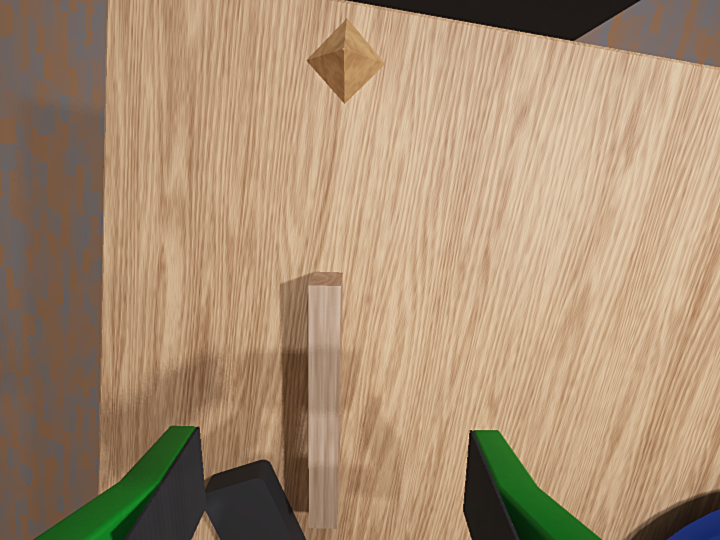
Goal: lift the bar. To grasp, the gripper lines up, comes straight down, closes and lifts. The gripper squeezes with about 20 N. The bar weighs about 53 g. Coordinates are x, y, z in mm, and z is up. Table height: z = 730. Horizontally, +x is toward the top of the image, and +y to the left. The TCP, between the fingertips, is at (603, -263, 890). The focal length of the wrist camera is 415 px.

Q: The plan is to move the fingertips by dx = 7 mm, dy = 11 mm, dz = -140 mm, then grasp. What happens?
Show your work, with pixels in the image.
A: Open fingertips: (273, 287) and (387, 289)
Their height above the table: 21 mm
Way in: clear.
The fingers overlap it by 11 mm from their tips.
Width at the pads: 17 mm
Once gripped, the pads press on it head-on.
Weight: about 53 g
Center of mass: (325, 401), 74 mm horizontally from the middle of where it's gripped
The pads can hold that.
Answer: It's held firmly, and lifts cleanly.

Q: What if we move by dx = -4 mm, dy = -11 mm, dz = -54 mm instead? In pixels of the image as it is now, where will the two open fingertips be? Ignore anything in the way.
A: (285, 377) and (458, 379)

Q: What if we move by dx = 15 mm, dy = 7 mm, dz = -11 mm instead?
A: (185, 391) and (431, 394)

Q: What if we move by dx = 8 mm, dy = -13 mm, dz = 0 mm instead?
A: (253, 436) and (520, 440)

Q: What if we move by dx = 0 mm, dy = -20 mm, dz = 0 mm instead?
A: (282, 467) and (544, 471)

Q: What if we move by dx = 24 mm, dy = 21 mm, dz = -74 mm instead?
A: (214, 289) and (374, 291)

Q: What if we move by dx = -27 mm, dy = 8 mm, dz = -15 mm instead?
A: (203, 509) and (421, 512)
